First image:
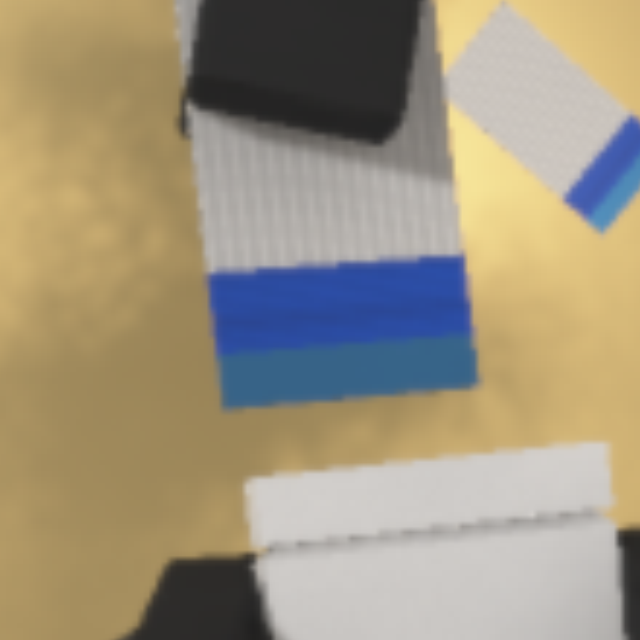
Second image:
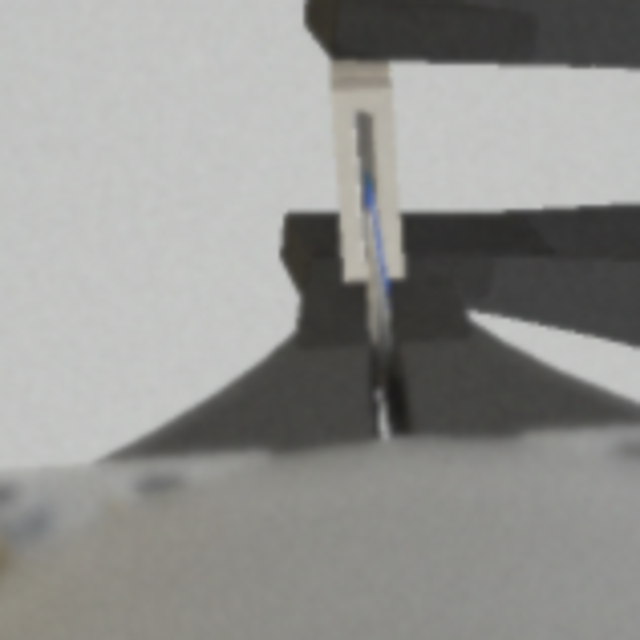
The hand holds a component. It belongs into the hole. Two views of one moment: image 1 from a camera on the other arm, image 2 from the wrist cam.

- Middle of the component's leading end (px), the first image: (353, 398)
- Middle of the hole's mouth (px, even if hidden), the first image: (423, 462)
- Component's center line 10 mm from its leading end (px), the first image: (337, 264)
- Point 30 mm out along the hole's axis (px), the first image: (378, 62)
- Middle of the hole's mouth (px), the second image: (368, 188)
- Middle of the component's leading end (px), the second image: (378, 241)
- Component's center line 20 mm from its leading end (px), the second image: (382, 321)
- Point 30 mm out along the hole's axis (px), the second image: (376, 306)
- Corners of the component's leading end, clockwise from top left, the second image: (363, 172), (369, 171), (392, 306), (386, 307)
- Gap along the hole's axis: 0.52 cm
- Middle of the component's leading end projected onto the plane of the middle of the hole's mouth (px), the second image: (377, 222)
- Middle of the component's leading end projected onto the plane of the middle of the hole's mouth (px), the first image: (361, 468)

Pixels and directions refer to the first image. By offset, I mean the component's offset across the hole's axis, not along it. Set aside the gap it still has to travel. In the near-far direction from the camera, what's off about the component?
It's too near the camera.

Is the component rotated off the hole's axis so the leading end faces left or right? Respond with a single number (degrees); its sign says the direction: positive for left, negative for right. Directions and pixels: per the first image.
0

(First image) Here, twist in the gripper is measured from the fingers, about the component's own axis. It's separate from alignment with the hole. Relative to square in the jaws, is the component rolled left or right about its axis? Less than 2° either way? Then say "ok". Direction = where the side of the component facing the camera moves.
Right

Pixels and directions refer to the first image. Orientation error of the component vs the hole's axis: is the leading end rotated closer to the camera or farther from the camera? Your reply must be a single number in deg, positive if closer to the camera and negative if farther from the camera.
+1

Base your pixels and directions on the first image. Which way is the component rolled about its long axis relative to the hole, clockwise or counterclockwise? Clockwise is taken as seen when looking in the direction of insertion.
Counterclockwise

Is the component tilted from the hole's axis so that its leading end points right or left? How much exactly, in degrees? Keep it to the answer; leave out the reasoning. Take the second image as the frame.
1° right

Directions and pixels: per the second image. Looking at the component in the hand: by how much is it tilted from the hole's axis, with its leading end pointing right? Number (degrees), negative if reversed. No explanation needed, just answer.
+1
